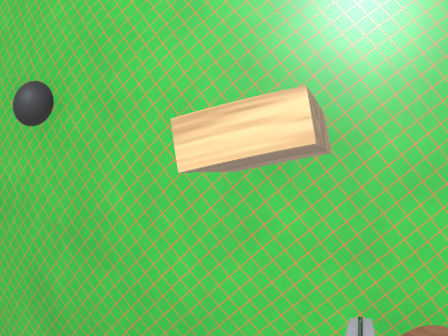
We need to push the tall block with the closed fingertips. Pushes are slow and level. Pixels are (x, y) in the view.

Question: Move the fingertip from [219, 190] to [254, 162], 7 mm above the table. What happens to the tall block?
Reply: It slides, and turns clockwise by about 10° (seen from above).
